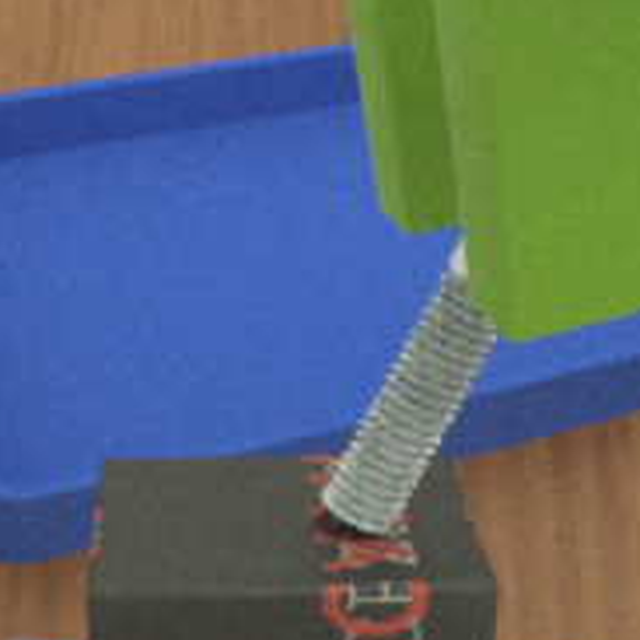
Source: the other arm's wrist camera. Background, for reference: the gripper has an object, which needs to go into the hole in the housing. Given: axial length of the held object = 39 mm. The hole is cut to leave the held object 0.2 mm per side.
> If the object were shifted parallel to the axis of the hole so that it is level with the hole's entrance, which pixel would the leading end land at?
[354, 535]
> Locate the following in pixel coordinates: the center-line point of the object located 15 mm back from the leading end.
[451, 340]
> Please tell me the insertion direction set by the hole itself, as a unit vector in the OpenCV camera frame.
[-0.02, 0.96, 0.27]
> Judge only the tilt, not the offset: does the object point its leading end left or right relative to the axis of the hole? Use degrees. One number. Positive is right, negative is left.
-26
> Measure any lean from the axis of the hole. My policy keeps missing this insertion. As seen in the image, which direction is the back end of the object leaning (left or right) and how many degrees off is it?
Right, 26 degrees
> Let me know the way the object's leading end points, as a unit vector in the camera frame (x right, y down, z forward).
[-0.45, 0.88, 0.17]
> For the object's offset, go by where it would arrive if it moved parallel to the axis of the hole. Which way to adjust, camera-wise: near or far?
Far.
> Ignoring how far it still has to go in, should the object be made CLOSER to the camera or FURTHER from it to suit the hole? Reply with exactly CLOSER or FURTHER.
FURTHER
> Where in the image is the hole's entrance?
[352, 523]
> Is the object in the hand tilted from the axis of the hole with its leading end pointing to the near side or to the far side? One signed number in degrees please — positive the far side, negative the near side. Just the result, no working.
-7
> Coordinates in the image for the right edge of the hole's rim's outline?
[394, 524]
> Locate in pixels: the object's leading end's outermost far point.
[354, 498]
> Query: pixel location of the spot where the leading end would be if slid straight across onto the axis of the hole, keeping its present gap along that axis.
[353, 500]
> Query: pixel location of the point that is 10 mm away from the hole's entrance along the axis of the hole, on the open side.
[357, 403]
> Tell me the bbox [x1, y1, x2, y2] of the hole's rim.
[311, 504, 394, 542]
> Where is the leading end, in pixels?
[355, 512]
